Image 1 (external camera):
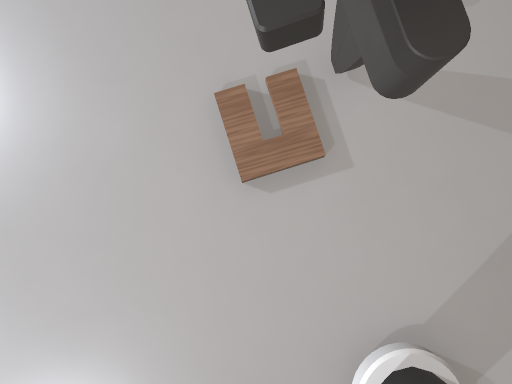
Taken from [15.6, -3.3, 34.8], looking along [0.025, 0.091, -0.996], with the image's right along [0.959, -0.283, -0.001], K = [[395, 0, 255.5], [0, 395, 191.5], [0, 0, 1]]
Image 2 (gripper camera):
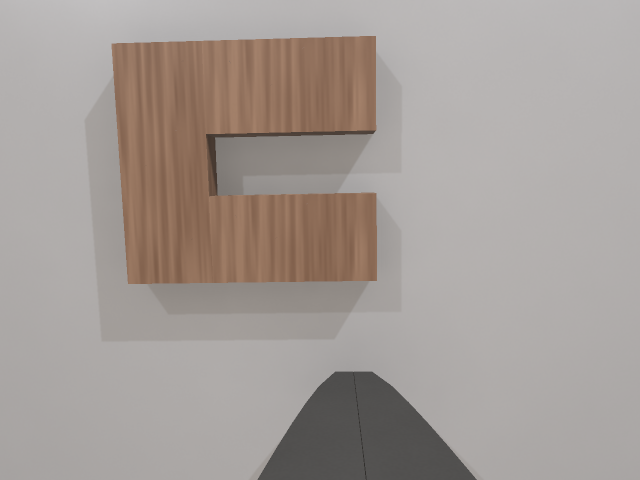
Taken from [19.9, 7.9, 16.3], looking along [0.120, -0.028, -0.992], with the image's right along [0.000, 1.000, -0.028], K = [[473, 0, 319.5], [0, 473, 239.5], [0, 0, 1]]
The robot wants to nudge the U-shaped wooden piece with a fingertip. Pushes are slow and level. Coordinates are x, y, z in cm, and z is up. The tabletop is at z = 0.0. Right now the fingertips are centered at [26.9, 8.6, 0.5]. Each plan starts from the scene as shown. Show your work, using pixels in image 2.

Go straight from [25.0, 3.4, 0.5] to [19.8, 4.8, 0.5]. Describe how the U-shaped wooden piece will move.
Center of mass: [241, 165]
Path: [202, 331] to [241, 179]
Looking along the push, its line passes 0.1 cm right of the center of mass.
That leaves almost no lever to turn it.
Answer: It slides along with almost no turn.

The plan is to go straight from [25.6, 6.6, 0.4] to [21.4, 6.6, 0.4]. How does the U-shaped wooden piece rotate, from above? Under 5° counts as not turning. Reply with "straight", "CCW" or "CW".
Center of mass: [241, 165]
Path: [297, 348] to [294, 227]
Looking along the push, its line passes 1.7 cm right of the center of mass.
Pushing on the right turns it counterclockwise.
Answer: CCW

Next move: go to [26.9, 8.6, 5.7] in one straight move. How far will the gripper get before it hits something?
Path of the gripper's tip: [353, 386] to [362, 478]
Height above the table: 0.5 cm to 5.7 cm
Nothing is in the way.
Answer: All the way

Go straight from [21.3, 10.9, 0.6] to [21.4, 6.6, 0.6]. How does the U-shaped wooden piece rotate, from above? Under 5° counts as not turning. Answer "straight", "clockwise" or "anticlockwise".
Center of mass: [241, 165]
Path: [424, 226] to [294, 228]
Looking along the push, its line passes 2.1 cm left of the center of mass.
Pushing on the left turns it clockwise.
Answer: clockwise

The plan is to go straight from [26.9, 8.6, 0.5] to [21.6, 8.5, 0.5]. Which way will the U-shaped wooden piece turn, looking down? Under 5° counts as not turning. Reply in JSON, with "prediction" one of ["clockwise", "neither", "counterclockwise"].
Center of mass: [241, 165]
Path: [353, 386] to [351, 233]
Looking along the push, its line passes 3.6 cm right of the center of mass.
Pushing on the right turns it counterclockwise.
Answer: {"prediction": "counterclockwise"}

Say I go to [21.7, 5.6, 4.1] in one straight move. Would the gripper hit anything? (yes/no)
Path of the gripper's tip: [353, 386] to [246, 254]
Height above the table: 0.5 cm to 4.1 cm
Nothing is in the way.
Answer: no
